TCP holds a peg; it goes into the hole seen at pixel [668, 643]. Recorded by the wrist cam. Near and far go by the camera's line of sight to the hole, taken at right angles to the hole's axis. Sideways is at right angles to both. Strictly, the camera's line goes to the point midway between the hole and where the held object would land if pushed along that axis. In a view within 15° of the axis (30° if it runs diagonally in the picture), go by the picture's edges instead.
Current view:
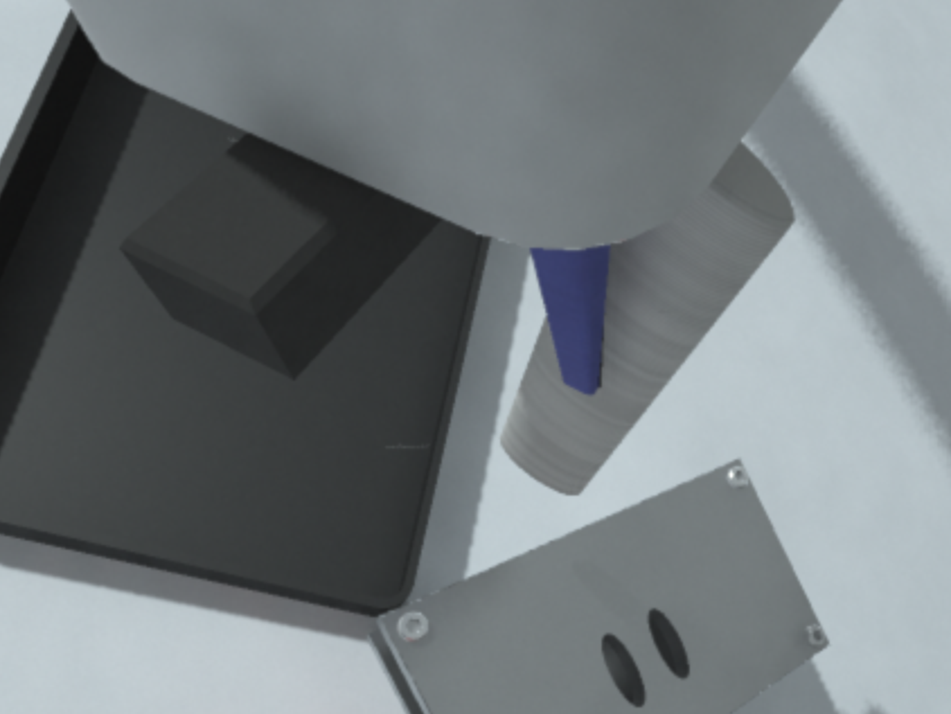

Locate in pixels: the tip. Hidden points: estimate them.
[540, 466]
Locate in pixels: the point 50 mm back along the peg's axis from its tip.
[620, 325]
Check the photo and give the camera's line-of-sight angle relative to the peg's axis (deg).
27°
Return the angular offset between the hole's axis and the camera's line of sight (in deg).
32°
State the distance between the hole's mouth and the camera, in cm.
17.7 cm
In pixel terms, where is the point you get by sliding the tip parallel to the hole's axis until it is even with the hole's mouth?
[504, 507]
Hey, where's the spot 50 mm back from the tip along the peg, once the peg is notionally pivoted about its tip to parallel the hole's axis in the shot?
[655, 334]
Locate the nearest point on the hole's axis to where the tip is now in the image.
[727, 628]
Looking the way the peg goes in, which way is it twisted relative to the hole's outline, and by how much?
Counterclockwise, 29°
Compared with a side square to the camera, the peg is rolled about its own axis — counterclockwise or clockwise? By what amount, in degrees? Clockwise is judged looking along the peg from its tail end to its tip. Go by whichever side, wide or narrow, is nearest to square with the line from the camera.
clockwise, 5°
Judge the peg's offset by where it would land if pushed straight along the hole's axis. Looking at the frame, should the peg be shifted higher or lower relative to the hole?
Lower
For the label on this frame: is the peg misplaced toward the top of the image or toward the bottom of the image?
Top
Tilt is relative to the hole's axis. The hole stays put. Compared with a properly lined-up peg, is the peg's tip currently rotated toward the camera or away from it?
The tip is rotated 5° away from the camera.
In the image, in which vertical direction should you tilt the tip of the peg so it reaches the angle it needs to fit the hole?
Up
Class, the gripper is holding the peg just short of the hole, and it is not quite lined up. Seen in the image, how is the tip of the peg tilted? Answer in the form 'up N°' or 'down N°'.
down 4°
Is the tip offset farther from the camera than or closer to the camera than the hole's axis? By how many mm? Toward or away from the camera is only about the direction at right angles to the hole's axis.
closer, 23.1 mm
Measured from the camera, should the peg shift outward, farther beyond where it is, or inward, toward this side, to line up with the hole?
Outward
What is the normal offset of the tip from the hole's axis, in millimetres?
57.8 mm
